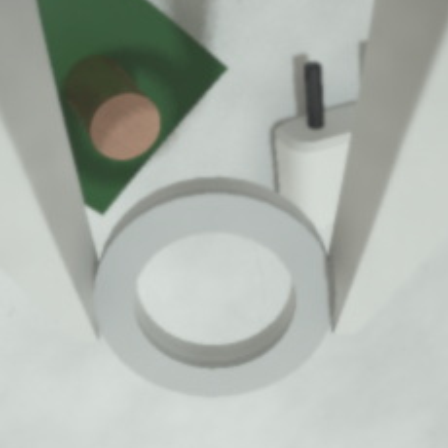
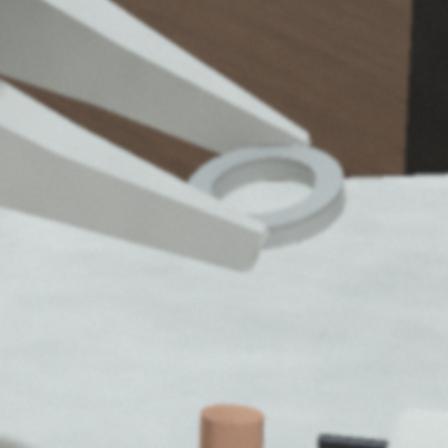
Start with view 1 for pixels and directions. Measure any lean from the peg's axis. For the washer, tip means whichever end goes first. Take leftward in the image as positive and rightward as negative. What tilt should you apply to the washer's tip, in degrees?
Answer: 20°
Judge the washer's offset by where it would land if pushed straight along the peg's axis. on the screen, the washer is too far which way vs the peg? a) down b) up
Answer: a
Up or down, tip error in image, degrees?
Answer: Down 5°
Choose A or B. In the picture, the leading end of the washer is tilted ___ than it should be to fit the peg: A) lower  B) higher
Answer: A
